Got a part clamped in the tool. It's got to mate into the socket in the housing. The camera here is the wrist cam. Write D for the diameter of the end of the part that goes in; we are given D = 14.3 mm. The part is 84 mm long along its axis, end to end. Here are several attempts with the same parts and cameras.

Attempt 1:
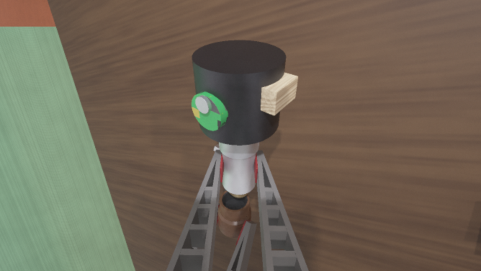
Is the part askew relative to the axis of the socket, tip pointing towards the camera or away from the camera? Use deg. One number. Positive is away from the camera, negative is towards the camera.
4

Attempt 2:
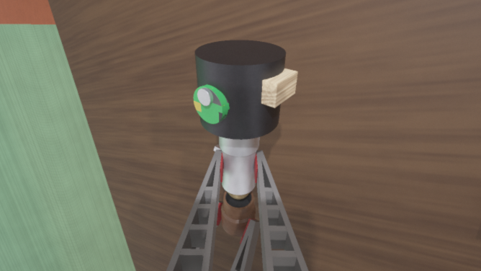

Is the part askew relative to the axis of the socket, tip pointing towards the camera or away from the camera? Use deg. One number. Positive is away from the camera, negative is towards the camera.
0

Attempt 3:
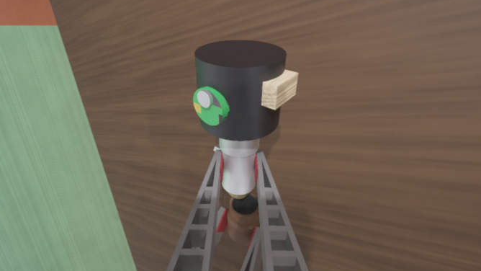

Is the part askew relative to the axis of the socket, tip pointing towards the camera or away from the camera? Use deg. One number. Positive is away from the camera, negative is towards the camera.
1

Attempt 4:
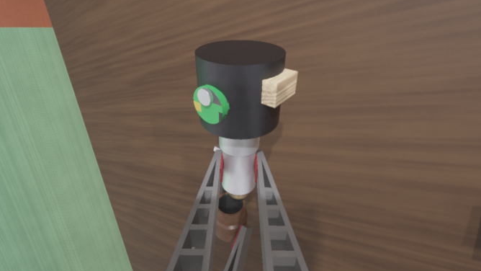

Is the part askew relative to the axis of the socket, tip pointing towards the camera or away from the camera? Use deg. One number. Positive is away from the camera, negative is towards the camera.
0

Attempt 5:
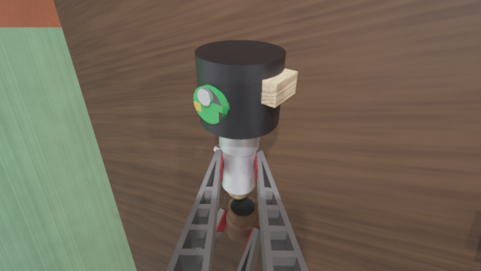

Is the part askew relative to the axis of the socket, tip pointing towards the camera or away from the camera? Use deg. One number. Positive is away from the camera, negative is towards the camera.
0

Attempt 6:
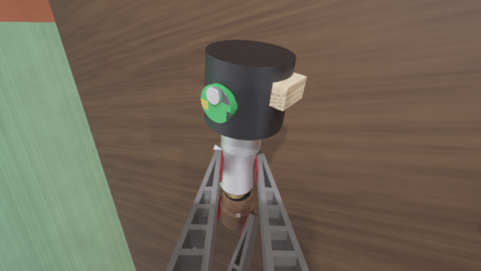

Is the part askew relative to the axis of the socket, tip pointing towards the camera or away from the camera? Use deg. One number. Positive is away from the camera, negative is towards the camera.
0

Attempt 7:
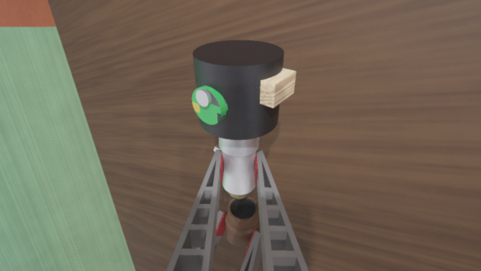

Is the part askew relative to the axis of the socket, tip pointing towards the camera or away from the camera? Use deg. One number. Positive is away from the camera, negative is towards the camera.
0
